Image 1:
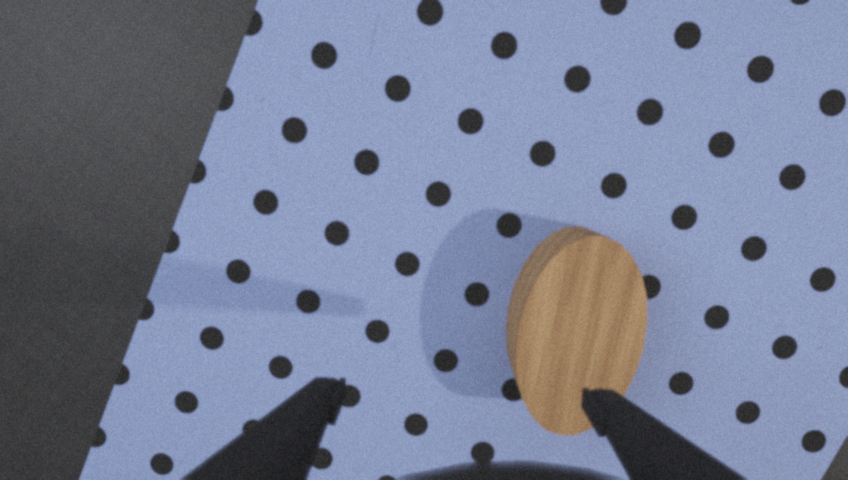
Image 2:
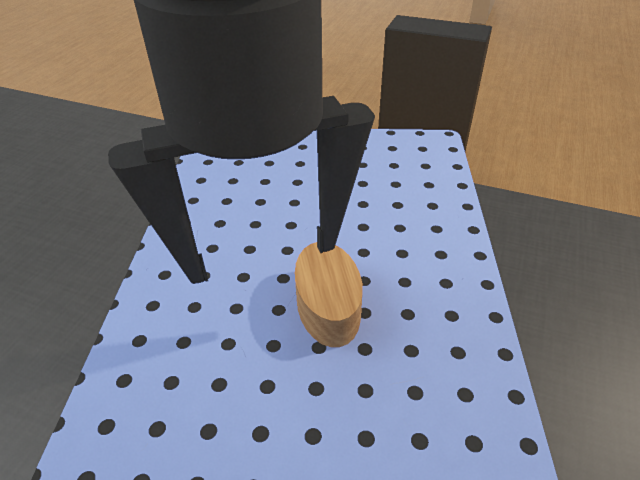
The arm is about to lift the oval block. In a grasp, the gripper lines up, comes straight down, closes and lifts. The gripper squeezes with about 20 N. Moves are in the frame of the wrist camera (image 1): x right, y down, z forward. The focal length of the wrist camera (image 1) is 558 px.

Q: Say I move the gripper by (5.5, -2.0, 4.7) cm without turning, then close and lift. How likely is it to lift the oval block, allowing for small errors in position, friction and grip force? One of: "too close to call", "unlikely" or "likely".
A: too close to call
